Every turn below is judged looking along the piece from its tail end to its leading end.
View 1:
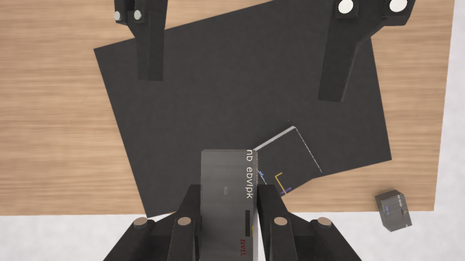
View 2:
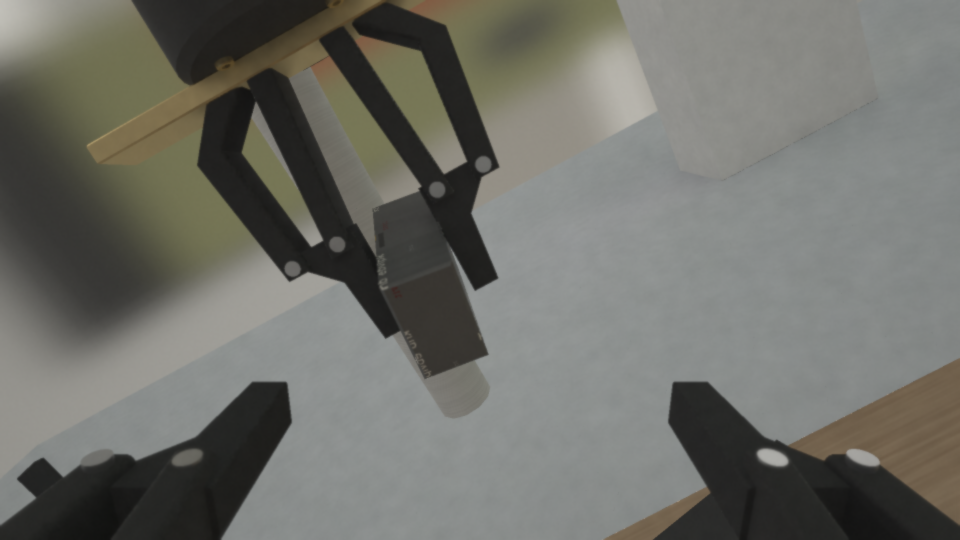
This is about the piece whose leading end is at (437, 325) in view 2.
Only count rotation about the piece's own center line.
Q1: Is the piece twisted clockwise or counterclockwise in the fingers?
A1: counterclockwise
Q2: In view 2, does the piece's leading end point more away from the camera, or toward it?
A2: toward
